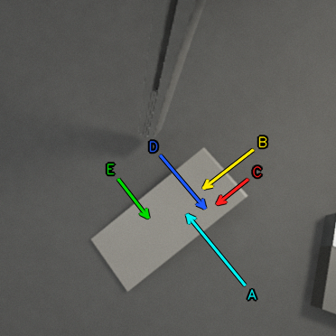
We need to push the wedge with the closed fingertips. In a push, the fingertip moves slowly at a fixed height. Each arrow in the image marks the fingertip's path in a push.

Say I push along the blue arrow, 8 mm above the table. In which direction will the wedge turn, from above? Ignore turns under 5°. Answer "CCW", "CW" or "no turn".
CW
